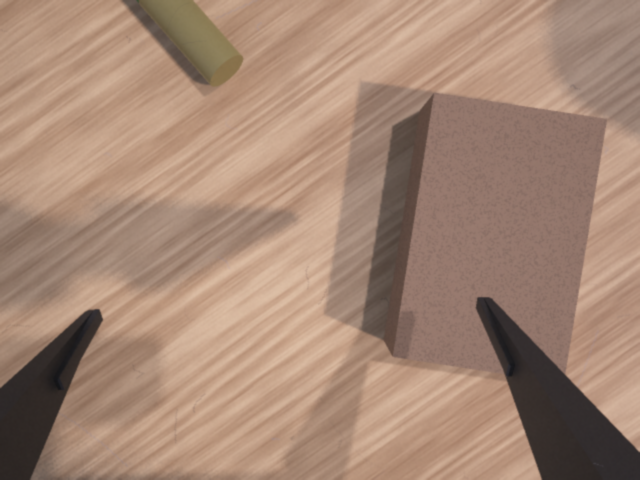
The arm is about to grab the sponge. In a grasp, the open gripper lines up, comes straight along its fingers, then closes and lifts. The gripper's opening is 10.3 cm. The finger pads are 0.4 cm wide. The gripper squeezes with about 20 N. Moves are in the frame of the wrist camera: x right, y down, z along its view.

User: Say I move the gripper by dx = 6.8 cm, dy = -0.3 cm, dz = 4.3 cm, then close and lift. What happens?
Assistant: It's held firmly, and lifts cleanly.

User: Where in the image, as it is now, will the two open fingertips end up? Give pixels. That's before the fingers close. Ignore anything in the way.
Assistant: (340, 286) and (625, 277)

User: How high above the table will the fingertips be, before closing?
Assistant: 1.7 cm

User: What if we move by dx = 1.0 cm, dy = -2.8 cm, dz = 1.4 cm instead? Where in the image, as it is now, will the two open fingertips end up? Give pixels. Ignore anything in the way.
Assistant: (154, 213) and (493, 202)

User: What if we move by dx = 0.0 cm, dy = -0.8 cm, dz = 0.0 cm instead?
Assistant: (102, 283) and (476, 271)
